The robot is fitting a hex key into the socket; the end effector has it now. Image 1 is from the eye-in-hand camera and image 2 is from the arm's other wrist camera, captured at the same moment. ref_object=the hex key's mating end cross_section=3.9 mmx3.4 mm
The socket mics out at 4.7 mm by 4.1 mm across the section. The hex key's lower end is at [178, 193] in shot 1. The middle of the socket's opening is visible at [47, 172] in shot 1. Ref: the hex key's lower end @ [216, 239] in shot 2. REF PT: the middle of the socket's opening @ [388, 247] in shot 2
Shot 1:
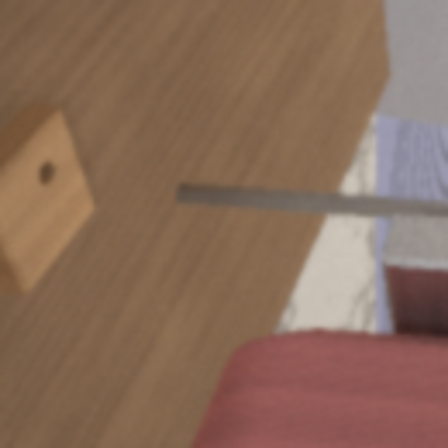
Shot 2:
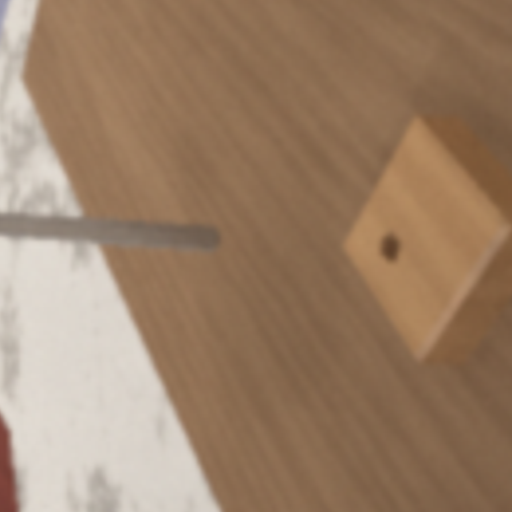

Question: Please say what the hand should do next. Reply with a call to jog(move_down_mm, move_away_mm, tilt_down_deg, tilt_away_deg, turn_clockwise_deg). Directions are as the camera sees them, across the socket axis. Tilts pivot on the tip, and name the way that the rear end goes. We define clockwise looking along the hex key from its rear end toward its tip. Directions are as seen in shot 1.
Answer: jog(0.8, -0.2, 7, -1, -2)
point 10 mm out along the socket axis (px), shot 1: [97, 182]
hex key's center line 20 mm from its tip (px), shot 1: [285, 200]
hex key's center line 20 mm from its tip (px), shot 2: [79, 229]
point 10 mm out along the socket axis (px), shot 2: [322, 245]
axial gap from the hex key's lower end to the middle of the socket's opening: 25.7 mm
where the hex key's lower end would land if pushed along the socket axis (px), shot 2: [385, 246]
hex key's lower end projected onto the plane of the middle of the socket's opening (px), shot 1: [49, 168]
